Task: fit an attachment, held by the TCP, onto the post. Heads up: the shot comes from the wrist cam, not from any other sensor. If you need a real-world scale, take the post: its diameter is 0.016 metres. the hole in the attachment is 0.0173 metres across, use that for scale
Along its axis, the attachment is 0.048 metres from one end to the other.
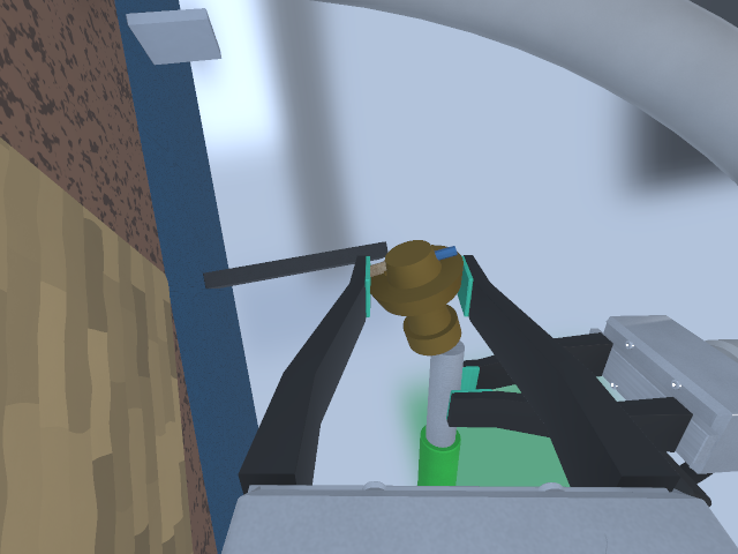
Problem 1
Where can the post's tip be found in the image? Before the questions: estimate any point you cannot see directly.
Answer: (447, 345)

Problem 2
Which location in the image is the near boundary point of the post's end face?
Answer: (447, 355)

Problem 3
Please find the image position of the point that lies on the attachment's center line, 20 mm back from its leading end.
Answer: (424, 304)

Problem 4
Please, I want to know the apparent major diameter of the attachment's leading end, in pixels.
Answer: 54

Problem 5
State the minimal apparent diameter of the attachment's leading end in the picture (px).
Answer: 36

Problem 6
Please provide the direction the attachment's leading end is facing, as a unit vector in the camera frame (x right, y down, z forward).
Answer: [0.31, 0.80, 0.51]

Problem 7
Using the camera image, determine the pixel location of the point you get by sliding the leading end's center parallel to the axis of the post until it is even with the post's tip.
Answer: (434, 346)

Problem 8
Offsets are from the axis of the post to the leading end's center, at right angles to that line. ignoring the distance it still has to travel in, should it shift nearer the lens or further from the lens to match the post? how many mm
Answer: further from the lens, 2 mm

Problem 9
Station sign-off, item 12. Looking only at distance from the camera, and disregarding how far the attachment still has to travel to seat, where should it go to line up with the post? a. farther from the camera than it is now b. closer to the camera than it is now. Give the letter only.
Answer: a

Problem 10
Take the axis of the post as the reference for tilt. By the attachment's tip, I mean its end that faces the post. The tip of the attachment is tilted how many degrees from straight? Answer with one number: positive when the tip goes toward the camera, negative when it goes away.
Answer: -10°

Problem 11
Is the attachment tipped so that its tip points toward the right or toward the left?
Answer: Its tip points toward the right.

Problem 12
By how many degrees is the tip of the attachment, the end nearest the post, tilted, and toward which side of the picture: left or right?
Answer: 16° to the right

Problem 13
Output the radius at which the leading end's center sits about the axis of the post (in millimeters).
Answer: 7
